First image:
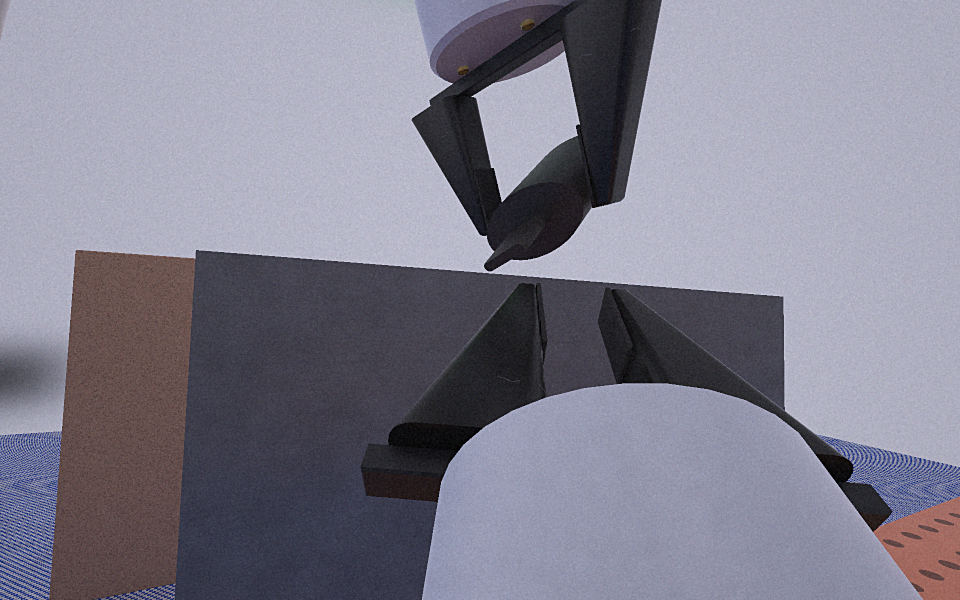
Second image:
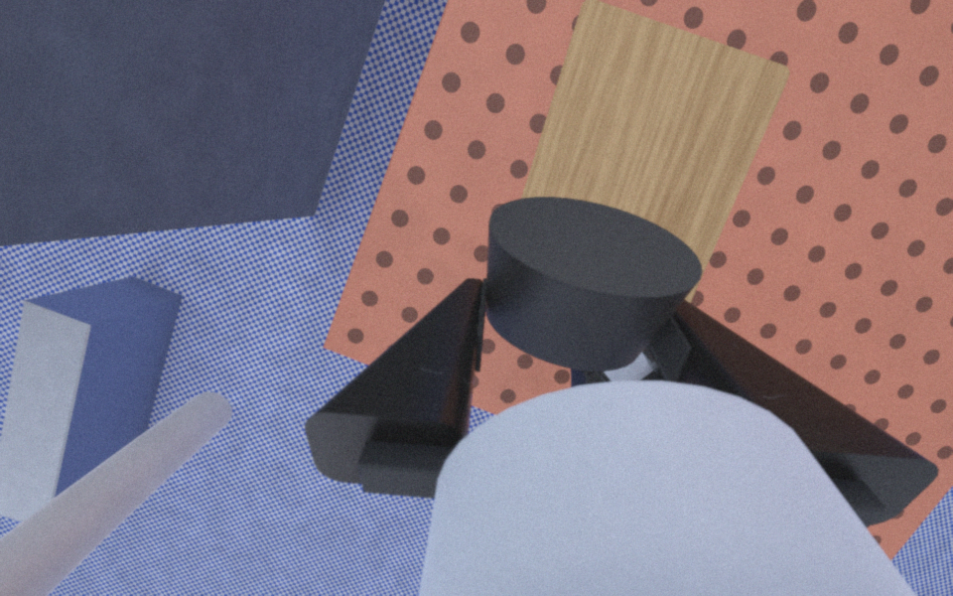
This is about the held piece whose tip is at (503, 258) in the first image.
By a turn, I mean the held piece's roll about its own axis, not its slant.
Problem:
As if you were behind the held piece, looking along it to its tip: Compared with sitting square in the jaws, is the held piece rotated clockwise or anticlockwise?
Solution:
Clockwise

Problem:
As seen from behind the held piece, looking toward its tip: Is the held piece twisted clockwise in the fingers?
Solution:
Yes
